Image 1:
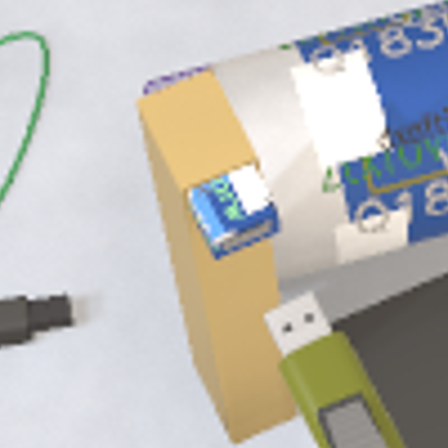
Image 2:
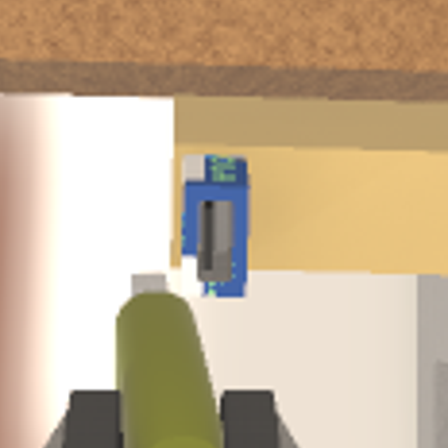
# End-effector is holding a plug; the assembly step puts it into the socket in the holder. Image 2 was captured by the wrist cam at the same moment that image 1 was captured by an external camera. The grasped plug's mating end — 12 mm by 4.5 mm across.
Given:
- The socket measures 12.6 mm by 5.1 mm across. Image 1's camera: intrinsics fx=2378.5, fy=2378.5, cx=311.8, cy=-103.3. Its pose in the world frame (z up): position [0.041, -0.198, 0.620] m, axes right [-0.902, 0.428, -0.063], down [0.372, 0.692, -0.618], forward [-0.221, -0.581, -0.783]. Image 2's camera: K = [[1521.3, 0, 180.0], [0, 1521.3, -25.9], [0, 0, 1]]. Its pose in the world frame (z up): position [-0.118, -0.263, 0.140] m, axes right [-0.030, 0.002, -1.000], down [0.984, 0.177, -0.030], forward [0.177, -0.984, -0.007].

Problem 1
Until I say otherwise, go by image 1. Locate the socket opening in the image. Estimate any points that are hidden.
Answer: (246, 235)

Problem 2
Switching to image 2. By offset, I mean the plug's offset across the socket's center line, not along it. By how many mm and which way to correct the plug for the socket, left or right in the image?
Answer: 9.4 mm right

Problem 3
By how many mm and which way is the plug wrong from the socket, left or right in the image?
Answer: 9.4 mm left

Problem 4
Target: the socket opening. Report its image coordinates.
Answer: (215, 241)

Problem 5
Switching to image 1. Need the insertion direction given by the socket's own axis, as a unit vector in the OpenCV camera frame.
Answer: [-0.42, -0.70, 0.58]

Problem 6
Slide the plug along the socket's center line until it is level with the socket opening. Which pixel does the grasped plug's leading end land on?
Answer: (241, 216)

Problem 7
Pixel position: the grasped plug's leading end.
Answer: (287, 306)

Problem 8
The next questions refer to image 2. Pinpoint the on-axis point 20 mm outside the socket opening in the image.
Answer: (219, 295)

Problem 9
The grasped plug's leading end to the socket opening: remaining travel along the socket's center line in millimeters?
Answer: 26.3 mm

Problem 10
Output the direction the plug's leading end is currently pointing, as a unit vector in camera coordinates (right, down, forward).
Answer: [-0.09, -0.17, 0.98]

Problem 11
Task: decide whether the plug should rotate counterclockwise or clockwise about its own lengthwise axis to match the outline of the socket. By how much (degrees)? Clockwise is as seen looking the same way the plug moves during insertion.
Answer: 2° clockwise

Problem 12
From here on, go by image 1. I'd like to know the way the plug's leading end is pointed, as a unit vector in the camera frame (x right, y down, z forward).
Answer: [-0.44, -0.74, 0.51]

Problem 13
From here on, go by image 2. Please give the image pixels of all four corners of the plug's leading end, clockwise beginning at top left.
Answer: (130, 272), (165, 271), (165, 359), (130, 360)

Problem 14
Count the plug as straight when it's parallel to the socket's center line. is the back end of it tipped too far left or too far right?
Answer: right

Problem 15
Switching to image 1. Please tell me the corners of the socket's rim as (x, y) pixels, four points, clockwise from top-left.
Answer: (221, 240), (270, 219), (271, 230), (223, 251)

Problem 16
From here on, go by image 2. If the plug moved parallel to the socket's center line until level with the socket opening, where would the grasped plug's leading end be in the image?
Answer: (151, 242)

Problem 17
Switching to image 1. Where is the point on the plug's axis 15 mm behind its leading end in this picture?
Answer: (317, 361)

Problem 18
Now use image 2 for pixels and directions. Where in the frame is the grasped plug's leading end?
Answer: (148, 316)

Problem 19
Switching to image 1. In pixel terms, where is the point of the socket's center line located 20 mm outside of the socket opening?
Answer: (281, 303)
